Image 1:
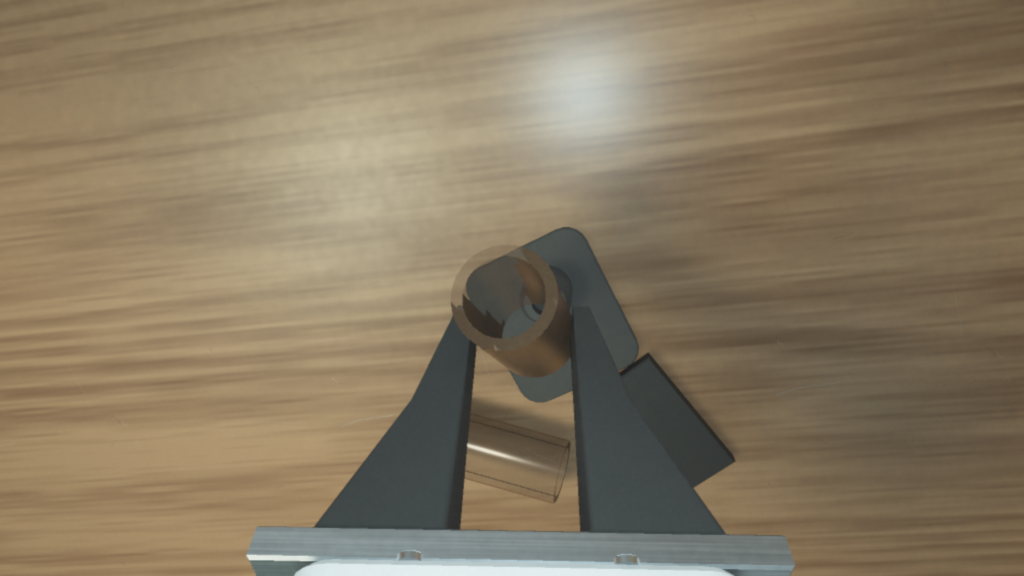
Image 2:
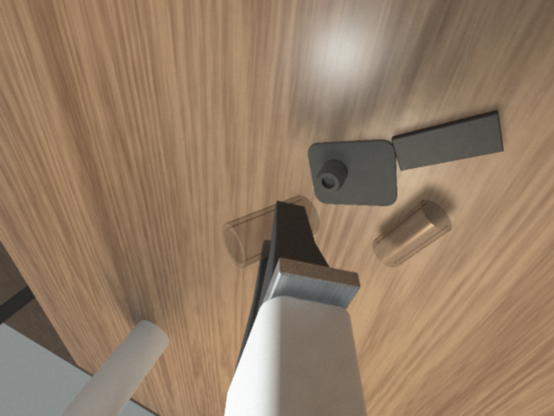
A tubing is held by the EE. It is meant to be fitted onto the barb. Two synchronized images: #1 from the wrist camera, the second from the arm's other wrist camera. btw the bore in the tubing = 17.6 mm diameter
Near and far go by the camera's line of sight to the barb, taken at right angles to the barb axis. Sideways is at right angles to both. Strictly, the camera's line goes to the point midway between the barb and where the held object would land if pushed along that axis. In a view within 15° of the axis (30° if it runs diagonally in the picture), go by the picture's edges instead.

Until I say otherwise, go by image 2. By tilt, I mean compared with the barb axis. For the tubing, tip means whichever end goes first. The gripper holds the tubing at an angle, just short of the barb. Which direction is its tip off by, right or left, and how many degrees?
Right, 29 degrees
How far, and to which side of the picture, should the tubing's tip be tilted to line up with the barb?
29° to the left
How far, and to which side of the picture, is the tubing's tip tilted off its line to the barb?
29° to the right
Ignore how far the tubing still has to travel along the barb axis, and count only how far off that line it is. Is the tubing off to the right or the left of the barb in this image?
The left
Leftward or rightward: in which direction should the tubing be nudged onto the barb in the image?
Rightward
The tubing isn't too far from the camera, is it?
Yes, it is.
